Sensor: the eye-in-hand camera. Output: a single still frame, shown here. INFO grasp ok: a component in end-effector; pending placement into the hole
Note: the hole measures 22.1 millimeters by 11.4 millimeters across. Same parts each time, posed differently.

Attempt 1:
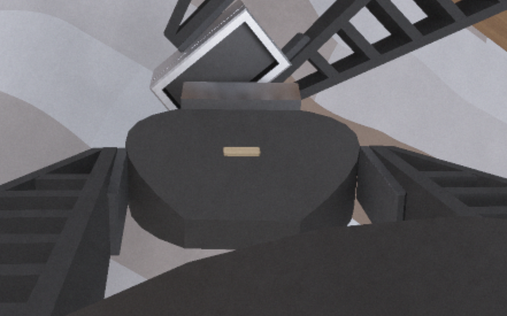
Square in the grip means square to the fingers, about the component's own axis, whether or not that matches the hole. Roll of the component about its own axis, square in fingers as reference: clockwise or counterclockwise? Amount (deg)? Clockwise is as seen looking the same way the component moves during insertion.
0°
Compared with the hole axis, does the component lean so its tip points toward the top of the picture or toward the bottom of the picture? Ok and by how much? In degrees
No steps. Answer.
Up, 11°
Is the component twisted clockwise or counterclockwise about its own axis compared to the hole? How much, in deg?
Clockwise, 40°
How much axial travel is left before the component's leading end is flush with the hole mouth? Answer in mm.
Unclear when looking along the axis: roughly 6 to 23 mm. A side view would help.

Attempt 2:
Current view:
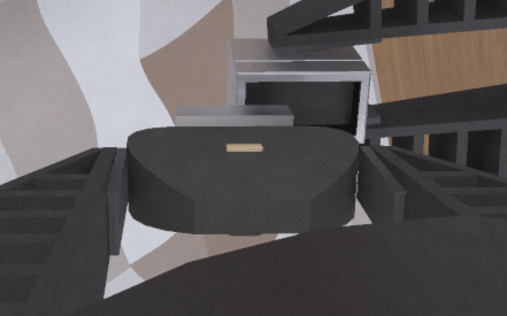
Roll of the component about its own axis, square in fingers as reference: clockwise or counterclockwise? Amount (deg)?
0°
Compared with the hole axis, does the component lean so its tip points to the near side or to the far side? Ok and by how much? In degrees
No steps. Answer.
Far side, 7°
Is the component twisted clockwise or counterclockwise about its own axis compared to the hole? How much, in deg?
0°
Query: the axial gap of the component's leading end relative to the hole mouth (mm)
0.8 mm

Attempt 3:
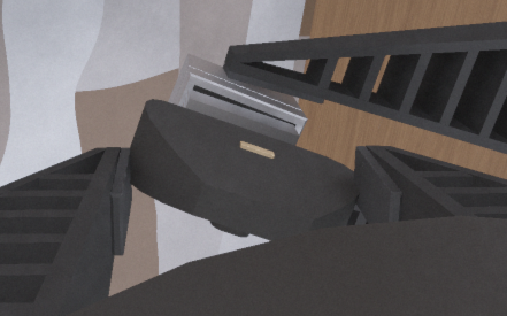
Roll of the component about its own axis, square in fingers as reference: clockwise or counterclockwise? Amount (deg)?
Clockwise, 20°
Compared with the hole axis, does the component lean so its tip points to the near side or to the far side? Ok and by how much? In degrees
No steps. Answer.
0°
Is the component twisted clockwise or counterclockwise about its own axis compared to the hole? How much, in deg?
Counterclockwise, 2°
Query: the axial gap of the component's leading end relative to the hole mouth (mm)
5.8 mm
